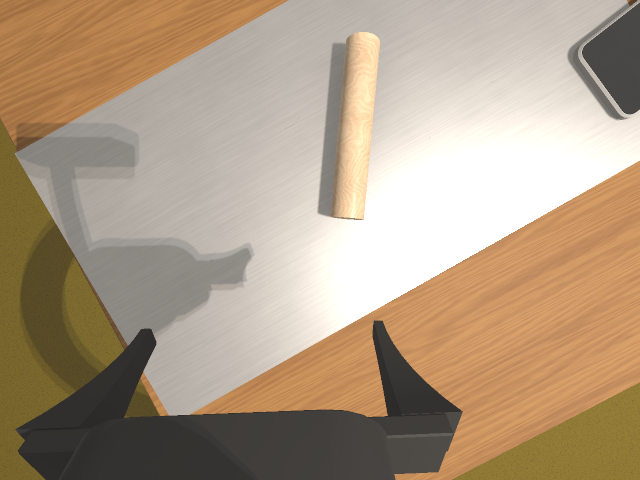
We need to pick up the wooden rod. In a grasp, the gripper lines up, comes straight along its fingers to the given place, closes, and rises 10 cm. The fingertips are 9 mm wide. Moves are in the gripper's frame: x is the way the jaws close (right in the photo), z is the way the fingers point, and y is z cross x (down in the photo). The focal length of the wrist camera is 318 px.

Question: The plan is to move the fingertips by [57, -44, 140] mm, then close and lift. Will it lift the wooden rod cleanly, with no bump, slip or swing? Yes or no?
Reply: No

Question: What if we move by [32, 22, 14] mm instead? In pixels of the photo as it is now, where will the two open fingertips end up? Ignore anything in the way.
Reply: [243, 342] and [428, 335]

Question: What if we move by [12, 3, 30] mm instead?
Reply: [204, 293] and [385, 287]

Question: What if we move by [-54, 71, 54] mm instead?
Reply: [136, 350] and [272, 345]

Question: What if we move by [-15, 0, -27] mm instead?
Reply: [77, 399] and [344, 388]
